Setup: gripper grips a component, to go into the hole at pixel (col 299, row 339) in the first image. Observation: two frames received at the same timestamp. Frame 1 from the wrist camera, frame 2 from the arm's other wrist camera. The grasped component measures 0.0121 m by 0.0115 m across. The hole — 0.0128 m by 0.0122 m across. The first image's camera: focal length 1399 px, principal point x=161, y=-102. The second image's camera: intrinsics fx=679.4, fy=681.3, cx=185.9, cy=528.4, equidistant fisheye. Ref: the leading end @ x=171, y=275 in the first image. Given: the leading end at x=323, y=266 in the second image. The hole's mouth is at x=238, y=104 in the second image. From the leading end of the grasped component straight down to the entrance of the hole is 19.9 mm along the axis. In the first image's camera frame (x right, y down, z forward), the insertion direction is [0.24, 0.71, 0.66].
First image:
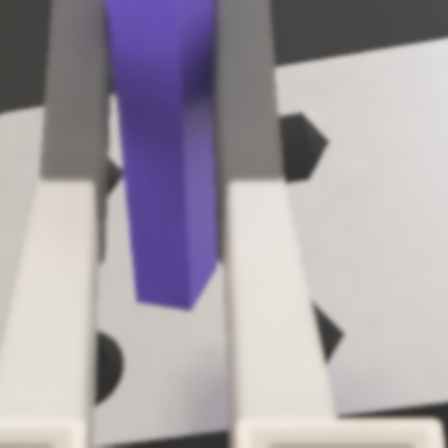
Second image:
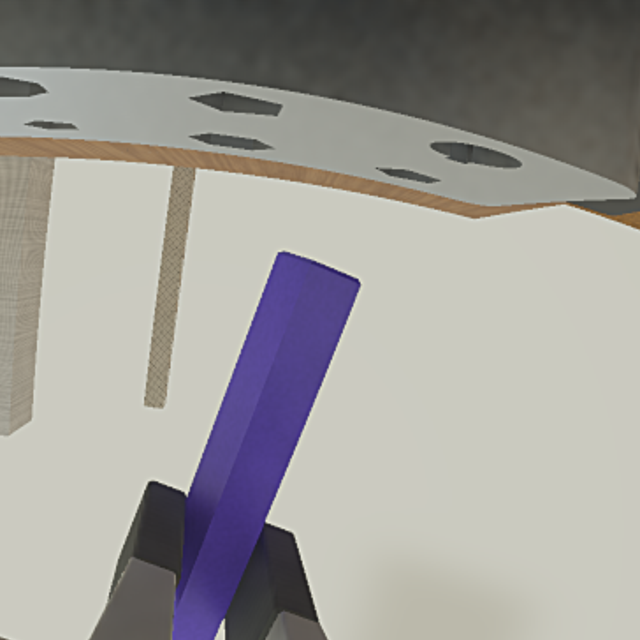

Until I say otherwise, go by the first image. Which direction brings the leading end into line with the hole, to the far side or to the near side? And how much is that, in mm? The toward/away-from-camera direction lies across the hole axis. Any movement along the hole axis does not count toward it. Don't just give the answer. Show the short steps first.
The first image: leading end at x=171, y=275, hole at x=299, y=339
The second image: leading end at x=323, y=266, hole at x=238, y=104
Let g be the gap along the axis, d the offset away from the first image's camera, and s the offset to the right in the first image
s ≈ -13.4 mm
In the first image it looks 13.3 mm out along the axis: 0.5 g + 0.86 d + 0.05 s = 13.3
In the second image it looks 19.6 mm out along the axis: 0.98 g + 0.2 d + 0.06 s = 19.6
Solving: g = 19.9 mm, d = 4.7 mm
Answer: Near side, 4.7 mm
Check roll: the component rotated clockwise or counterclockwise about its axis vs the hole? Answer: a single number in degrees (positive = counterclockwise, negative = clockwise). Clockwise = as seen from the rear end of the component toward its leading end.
6
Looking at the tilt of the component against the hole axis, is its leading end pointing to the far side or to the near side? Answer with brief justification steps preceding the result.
If it were straight, the component would be seen about 34° from end-on
It's seen about 31° from end-on
Its rear end leans 34 - 31 = 3° to the near side, so its leading end points to the far side
Answer: Far side
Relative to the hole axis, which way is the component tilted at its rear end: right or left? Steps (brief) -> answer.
Leading end at x=171, y=275
50 mm back along its center line: x=156, y=35
If it were straight, that would be at x=67, y=40
The difference has a component of 85.3 px right
At about 8.93 px/mm, that's 85.3 / 8.93 = 9.6 mm
Its rear end leans asin(9.6 / 50) = 11° that way, so its leading end points left
Answer: Right
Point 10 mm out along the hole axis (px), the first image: x=287, y=303
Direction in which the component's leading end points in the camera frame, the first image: [0.04, 0.72, 0.69]
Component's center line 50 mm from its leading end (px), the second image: x=198, y=583
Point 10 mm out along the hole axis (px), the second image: x=228, y=176
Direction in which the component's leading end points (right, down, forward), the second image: [0.33, -0.86, -0.38]
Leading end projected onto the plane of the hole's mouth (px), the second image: x=345, y=124
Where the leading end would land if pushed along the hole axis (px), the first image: x=203, y=348
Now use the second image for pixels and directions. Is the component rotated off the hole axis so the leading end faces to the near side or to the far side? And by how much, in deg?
Far side, 2 deg
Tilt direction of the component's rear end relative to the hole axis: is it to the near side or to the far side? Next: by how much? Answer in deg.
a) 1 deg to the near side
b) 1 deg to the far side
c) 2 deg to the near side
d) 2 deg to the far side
c
